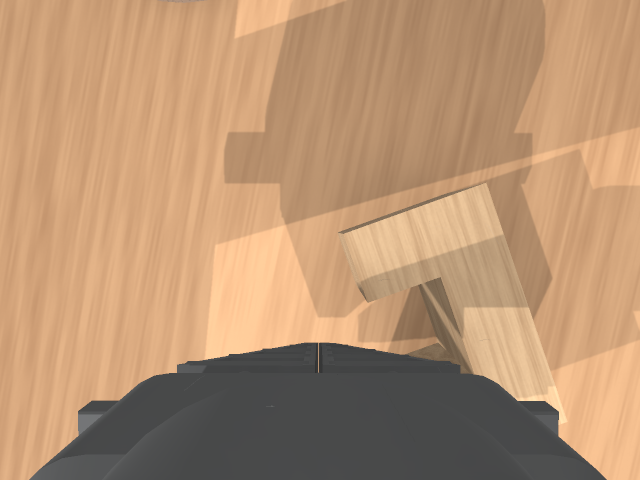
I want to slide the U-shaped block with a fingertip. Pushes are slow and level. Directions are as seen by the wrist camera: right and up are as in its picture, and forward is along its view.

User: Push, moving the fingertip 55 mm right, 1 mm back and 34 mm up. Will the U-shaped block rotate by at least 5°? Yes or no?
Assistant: Yes

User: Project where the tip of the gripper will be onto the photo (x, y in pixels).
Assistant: (467, 265)

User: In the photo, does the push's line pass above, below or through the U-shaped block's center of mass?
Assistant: Above it
